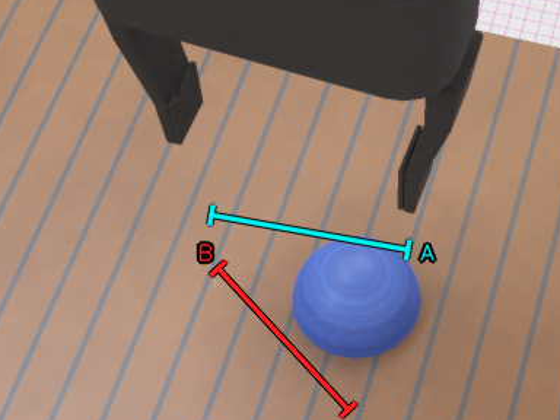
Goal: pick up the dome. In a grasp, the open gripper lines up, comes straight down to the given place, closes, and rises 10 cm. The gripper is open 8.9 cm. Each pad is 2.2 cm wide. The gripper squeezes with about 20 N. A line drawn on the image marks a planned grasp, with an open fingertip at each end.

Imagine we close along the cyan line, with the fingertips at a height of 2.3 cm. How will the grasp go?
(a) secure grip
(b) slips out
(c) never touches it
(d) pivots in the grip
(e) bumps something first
b
